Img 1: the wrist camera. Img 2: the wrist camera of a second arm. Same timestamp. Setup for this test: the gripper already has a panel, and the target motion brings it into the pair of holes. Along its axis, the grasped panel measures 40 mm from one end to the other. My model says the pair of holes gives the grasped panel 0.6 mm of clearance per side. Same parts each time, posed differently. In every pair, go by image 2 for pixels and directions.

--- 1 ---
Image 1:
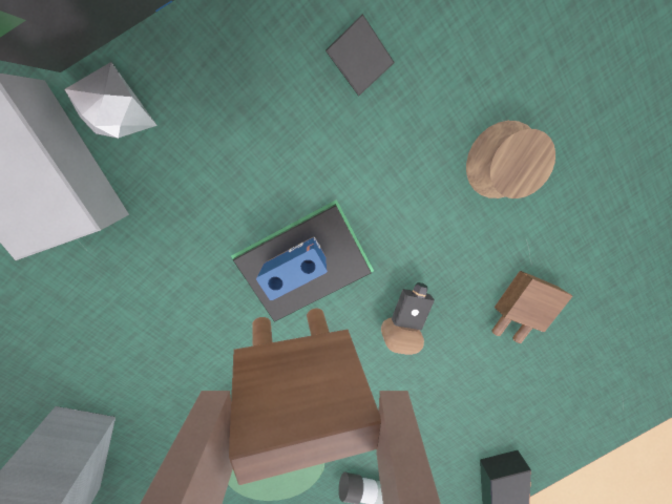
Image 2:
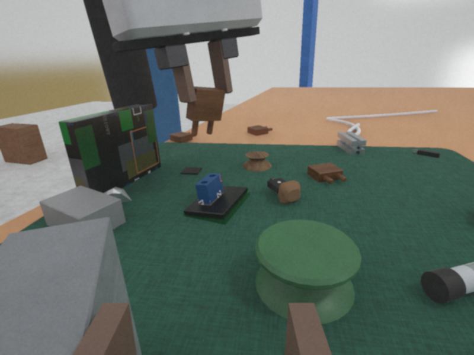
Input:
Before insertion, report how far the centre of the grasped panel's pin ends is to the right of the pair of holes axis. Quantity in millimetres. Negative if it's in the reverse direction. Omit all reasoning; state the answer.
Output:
0.9
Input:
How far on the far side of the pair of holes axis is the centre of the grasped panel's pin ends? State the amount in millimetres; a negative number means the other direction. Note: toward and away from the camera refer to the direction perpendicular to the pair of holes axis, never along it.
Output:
3.3
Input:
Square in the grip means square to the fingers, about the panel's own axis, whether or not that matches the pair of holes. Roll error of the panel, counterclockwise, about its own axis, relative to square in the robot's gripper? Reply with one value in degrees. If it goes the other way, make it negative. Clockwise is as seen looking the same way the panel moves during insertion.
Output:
0
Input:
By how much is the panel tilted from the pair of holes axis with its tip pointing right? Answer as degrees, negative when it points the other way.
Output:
-16
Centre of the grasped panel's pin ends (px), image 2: (201, 134)
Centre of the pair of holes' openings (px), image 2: (208, 178)
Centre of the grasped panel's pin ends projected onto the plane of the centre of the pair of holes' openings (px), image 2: (209, 177)

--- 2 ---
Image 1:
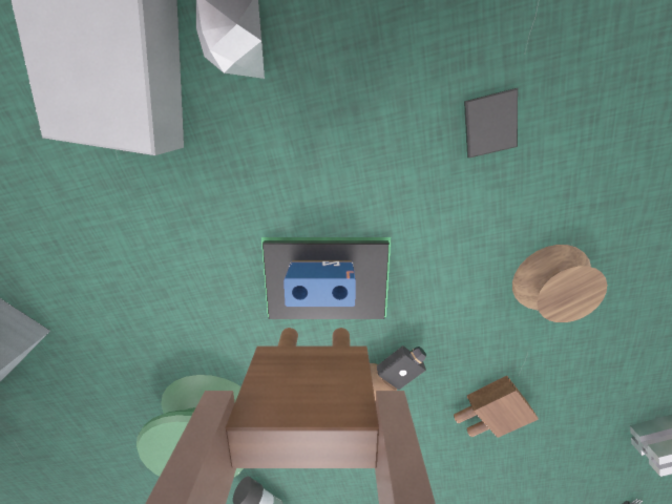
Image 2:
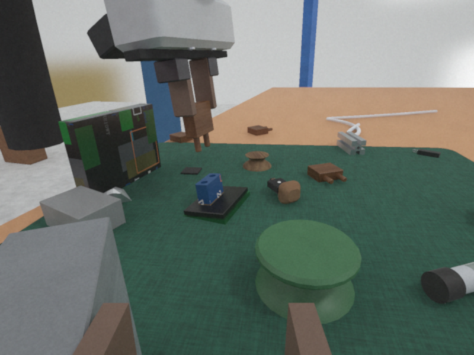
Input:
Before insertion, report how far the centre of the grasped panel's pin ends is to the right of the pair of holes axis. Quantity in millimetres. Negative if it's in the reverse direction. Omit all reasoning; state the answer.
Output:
0.0
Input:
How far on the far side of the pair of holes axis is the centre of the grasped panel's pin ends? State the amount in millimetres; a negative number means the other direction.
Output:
0.0
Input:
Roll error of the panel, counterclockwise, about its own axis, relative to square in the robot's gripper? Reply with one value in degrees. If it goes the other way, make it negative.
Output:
0
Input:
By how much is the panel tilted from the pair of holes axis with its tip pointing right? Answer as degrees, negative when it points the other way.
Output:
0
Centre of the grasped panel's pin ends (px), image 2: (203, 148)
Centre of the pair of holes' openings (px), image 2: (208, 178)
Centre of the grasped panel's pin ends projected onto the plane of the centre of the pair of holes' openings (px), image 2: (208, 178)

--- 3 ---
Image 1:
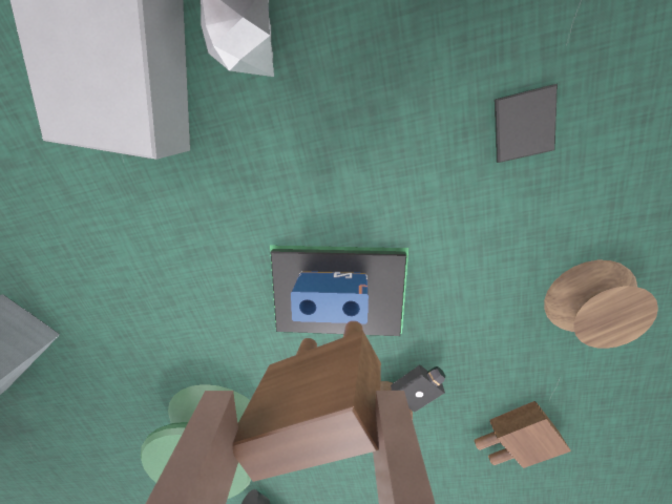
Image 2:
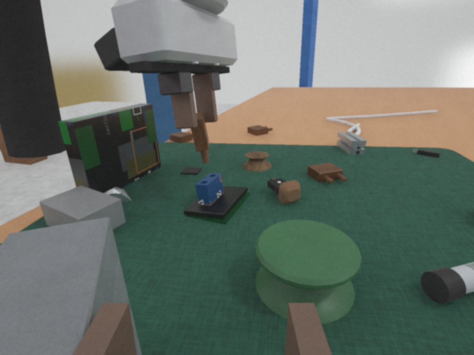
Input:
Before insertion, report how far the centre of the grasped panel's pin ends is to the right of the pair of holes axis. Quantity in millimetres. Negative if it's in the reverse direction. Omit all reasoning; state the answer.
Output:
0.8
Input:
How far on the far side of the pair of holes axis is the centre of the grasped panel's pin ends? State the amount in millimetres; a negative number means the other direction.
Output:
2.0
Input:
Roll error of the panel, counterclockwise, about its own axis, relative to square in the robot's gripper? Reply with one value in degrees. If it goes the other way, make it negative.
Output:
28
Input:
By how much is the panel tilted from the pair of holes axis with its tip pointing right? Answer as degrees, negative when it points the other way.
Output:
3
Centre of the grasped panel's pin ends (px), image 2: (206, 159)
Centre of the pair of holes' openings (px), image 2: (208, 178)
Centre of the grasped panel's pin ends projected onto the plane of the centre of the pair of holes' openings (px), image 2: (209, 178)

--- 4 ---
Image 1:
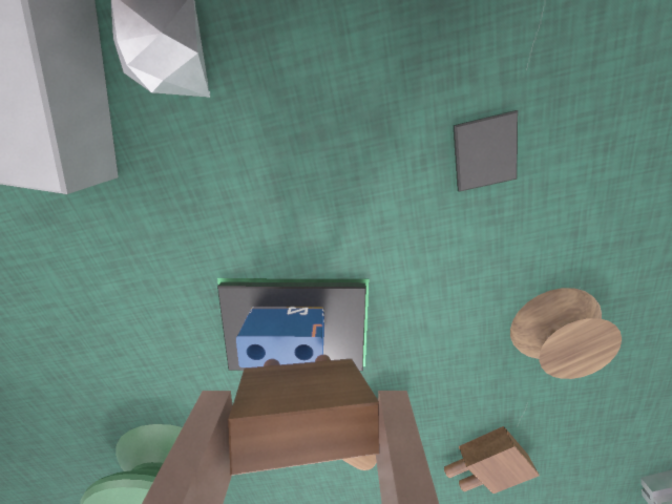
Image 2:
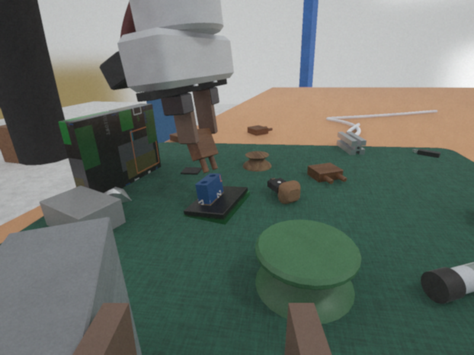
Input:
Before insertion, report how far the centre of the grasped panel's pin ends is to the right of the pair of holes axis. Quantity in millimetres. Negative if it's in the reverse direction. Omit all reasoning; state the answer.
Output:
3.6
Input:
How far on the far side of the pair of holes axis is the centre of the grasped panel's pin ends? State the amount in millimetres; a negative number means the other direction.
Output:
5.4
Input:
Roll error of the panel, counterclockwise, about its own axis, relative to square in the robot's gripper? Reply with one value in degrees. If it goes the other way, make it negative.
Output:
1
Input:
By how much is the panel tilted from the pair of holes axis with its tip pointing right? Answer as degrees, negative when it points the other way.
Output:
10
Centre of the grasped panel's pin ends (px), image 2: (211, 170)
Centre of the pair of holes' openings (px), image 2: (208, 178)
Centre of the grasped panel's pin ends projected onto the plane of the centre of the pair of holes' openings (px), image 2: (212, 176)

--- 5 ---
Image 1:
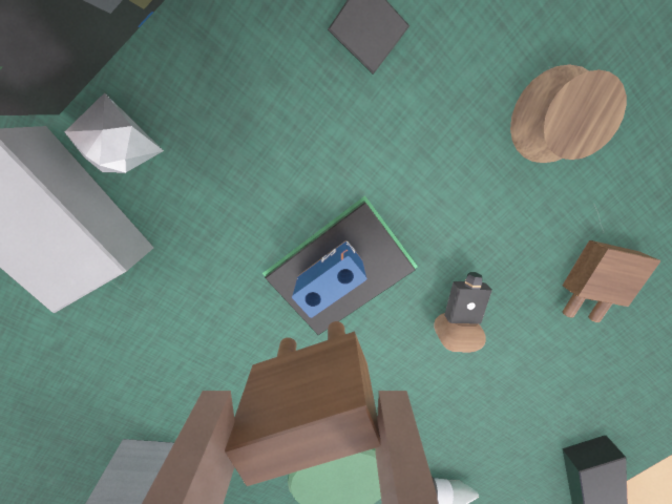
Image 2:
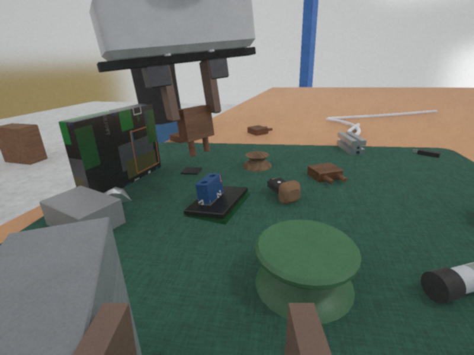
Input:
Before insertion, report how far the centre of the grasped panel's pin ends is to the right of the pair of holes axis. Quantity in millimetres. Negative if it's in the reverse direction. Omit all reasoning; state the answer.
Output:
-3.3
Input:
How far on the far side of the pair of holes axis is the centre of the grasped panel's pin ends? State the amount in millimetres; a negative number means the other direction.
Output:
-5.3
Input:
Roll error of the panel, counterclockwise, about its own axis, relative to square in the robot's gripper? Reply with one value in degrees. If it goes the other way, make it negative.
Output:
20
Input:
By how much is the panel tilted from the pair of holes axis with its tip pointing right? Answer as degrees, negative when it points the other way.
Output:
-1
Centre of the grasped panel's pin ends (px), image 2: (200, 153)
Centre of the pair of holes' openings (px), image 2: (208, 178)
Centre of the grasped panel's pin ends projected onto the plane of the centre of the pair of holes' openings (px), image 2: (205, 181)

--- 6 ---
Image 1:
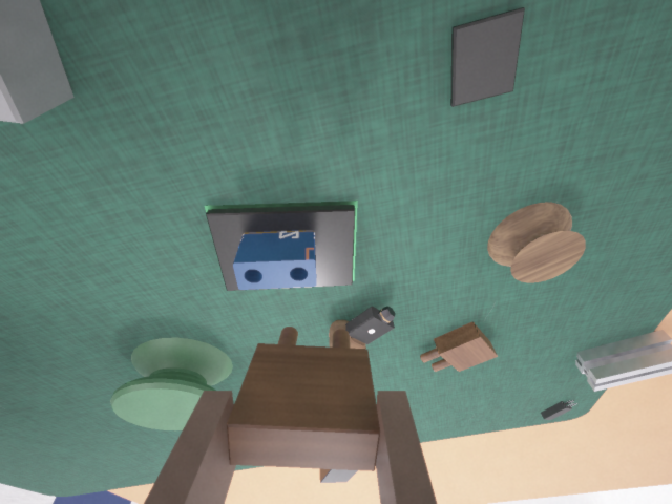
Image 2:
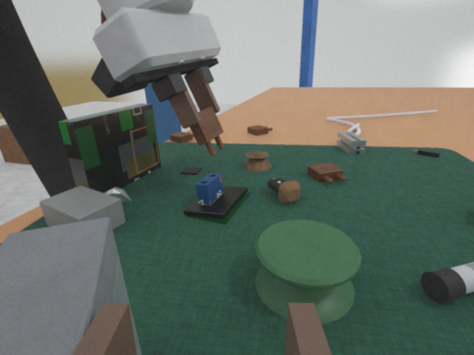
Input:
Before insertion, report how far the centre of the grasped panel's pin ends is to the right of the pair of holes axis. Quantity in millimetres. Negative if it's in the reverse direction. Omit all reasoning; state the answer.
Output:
12.6
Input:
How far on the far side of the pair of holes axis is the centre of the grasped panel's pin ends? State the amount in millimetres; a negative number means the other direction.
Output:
8.2
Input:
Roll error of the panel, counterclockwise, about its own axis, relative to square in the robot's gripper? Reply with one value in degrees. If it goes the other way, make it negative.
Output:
-4
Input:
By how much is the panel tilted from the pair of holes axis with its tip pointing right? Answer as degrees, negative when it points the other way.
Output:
16
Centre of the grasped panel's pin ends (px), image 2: (217, 151)
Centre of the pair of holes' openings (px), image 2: (208, 178)
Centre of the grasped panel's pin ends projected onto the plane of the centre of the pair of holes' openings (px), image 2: (221, 173)
